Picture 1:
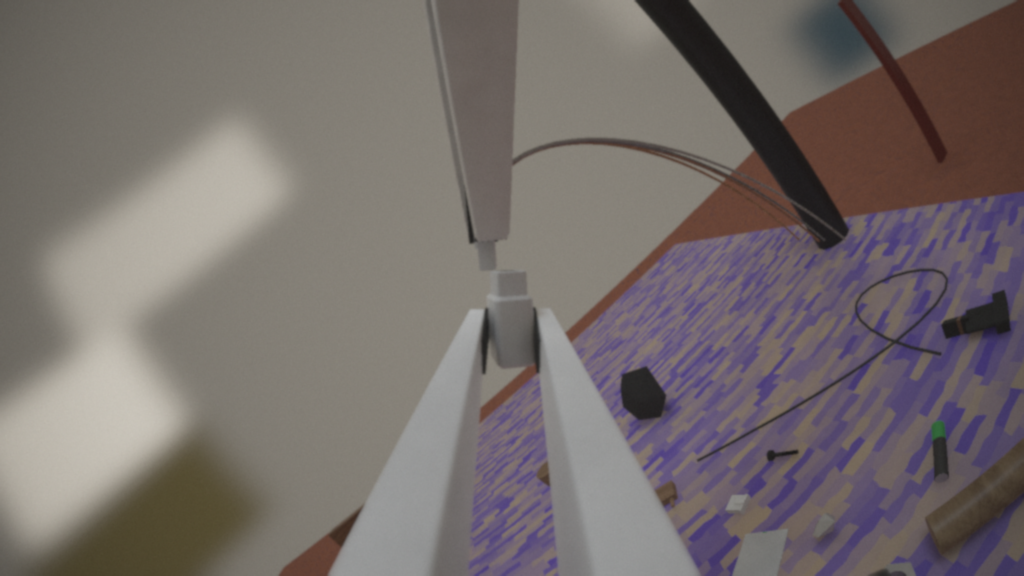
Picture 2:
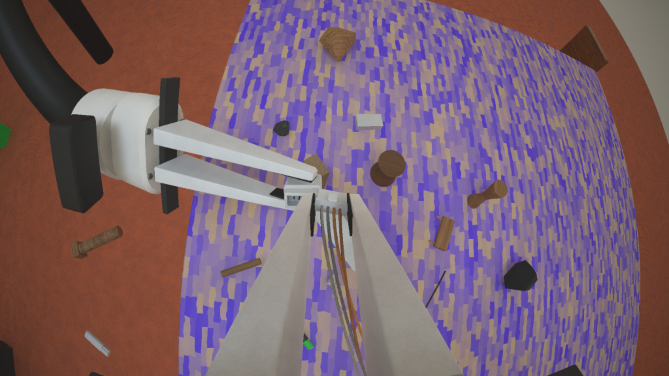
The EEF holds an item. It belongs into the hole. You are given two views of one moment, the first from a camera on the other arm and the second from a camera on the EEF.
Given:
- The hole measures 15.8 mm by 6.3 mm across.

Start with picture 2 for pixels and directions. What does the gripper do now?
Swing the item's back end 2.8 deg right, pivoting on its leading end. Roll it 10.1 deg counterclockwise, as seen from its back end. Shift the item 17 mm left and 5 mm to the far side. Then push it straight in.

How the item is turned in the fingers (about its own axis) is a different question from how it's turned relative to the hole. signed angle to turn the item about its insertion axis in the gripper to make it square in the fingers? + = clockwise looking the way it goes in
-11.5°
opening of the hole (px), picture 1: (506, 270)
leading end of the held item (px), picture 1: (488, 269)
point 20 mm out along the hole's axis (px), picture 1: (503, 208)
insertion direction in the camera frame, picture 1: [0.06, 1.00, 0.06]
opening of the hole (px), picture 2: (301, 200)
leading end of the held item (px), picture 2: (332, 195)
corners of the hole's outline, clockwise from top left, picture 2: (286, 195), (315, 195), (315, 206), (287, 205)
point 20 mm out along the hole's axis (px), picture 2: (298, 217)
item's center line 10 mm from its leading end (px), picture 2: (331, 202)
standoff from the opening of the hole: 1 mm
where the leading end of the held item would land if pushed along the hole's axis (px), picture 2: (332, 195)
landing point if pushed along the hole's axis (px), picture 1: (488, 270)

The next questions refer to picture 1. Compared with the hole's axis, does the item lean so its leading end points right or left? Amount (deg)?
0.7 deg right

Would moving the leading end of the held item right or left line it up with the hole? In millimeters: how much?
6 mm right

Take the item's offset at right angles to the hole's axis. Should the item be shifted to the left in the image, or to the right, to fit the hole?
It should be shifted to the right.
